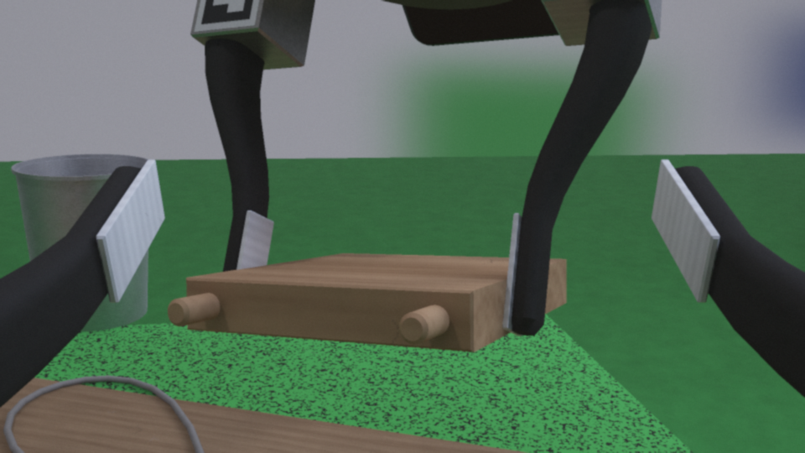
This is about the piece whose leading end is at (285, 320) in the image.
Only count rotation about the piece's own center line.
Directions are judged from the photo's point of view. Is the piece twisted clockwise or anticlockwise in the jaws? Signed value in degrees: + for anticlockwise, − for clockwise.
0.4
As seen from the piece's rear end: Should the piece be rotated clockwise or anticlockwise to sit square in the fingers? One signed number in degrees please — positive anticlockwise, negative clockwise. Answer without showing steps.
0.4
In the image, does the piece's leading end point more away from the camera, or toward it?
toward
